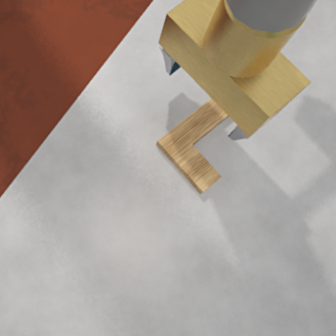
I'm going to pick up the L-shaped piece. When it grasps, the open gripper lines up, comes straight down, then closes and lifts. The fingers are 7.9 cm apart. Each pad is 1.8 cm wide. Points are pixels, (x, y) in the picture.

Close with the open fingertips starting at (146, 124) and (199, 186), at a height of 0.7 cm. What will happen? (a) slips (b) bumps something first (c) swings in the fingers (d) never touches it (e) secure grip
b
